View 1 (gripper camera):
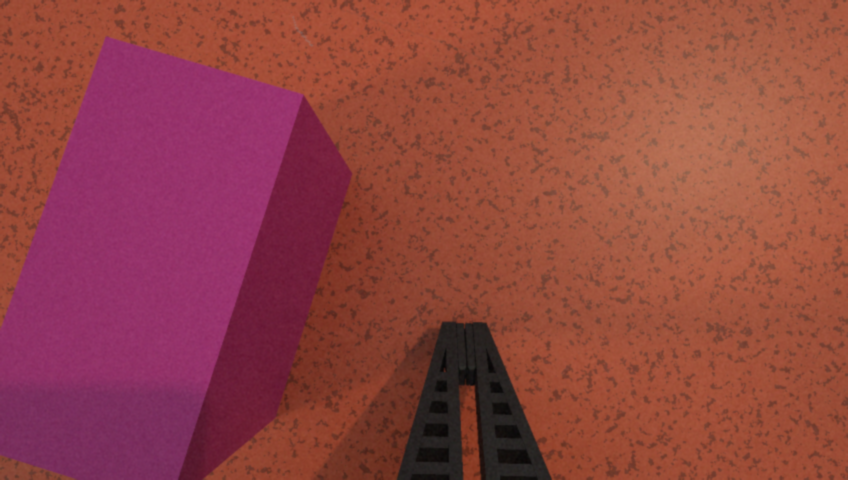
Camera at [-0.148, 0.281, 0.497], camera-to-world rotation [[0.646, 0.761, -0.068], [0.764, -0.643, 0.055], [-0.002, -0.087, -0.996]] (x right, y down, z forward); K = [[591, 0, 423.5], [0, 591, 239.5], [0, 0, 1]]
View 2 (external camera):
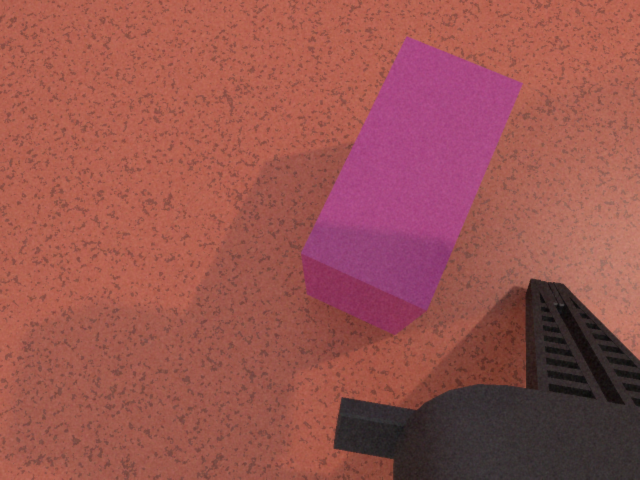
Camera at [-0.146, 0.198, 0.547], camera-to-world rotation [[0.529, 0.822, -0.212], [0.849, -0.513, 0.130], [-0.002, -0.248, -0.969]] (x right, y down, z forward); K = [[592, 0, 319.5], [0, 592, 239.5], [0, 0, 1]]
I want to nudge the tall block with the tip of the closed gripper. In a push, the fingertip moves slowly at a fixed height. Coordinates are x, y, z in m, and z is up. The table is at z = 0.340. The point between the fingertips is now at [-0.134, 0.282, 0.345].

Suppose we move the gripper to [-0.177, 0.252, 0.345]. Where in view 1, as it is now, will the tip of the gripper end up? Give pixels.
[267, 278]

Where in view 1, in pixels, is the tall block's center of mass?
[210, 271]

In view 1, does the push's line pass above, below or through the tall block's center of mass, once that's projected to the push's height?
Through it

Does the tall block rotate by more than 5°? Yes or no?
No
